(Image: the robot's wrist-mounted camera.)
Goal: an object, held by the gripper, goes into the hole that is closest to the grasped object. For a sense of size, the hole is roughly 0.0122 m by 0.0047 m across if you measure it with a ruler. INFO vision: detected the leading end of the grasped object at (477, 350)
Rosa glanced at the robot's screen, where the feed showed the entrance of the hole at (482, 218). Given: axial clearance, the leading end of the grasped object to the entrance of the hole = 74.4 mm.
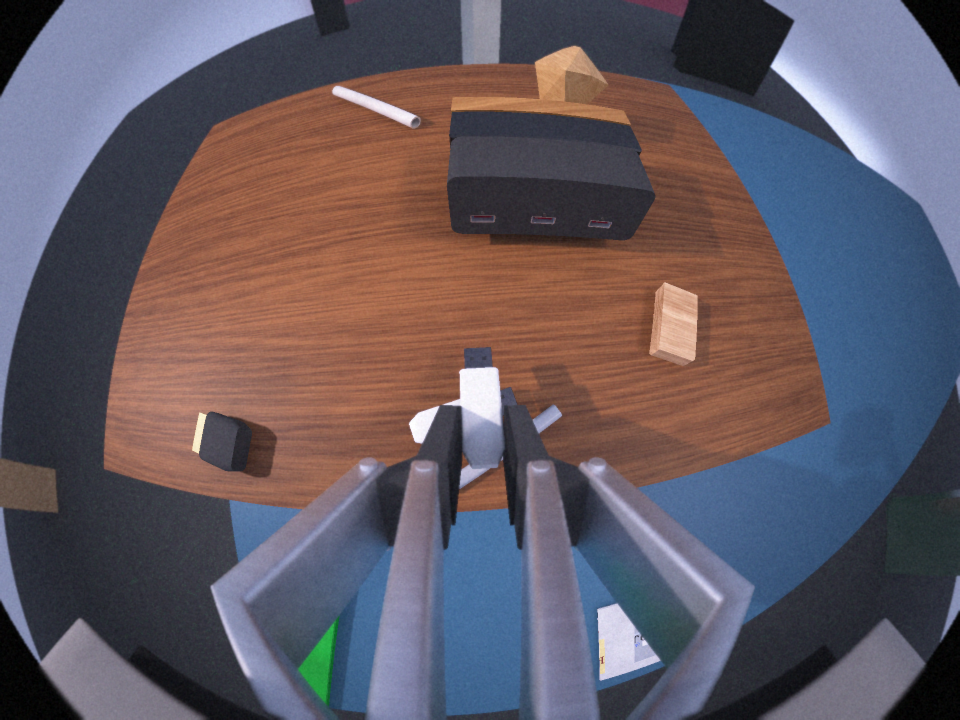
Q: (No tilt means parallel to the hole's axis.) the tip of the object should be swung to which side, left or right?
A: right

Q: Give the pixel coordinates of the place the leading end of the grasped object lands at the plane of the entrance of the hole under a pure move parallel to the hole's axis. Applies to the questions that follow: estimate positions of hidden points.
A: (478, 219)

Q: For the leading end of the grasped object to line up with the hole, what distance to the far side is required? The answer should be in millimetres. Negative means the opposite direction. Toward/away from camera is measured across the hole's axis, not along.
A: -1

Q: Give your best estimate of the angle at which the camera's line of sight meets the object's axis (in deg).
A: 57 degrees

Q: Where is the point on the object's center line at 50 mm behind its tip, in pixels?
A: (484, 460)

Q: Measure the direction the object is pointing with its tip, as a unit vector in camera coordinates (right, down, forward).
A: [-0.06, -0.83, 0.55]

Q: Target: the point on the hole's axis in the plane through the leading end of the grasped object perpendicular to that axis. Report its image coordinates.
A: (482, 349)

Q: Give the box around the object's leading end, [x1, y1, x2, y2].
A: [463, 346, 491, 353]

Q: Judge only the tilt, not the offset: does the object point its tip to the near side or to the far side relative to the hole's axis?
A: Far side

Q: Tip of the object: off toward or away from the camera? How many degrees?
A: Away, 15°

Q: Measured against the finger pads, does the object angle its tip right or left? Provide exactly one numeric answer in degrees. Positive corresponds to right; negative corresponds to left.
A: -3

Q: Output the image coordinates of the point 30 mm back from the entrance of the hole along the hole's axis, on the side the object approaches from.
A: (482, 264)

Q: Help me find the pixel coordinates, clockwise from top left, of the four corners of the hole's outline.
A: (471, 216), (494, 216), (493, 221), (471, 221)

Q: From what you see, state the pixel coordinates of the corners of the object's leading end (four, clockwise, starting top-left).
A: (463, 348), (491, 346), (490, 352), (464, 353)

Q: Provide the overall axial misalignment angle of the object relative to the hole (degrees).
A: 15 degrees
